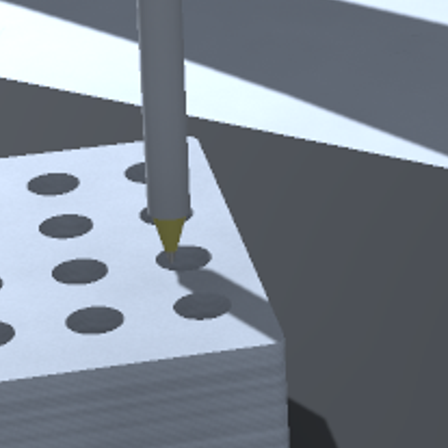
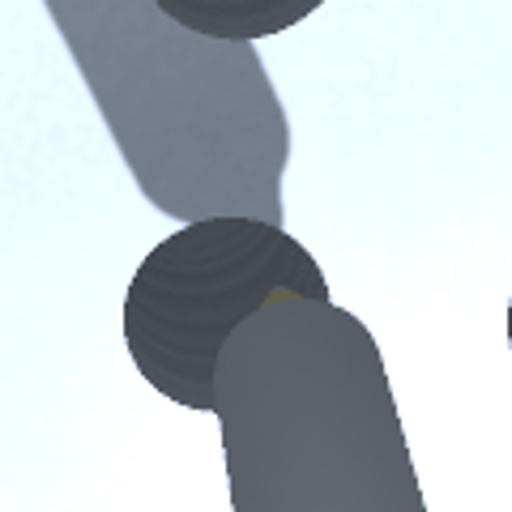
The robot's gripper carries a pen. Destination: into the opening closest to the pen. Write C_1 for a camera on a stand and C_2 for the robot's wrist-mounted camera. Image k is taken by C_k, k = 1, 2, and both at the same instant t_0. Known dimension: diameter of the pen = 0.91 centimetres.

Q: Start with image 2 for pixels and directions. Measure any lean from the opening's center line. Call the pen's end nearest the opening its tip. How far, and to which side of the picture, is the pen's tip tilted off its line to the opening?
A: 2° to the right
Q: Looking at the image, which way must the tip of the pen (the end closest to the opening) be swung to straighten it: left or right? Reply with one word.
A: left
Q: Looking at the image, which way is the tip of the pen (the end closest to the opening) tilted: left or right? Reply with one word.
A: right
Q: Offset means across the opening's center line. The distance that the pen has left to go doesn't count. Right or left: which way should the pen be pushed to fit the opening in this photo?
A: It should be pushed to the left.
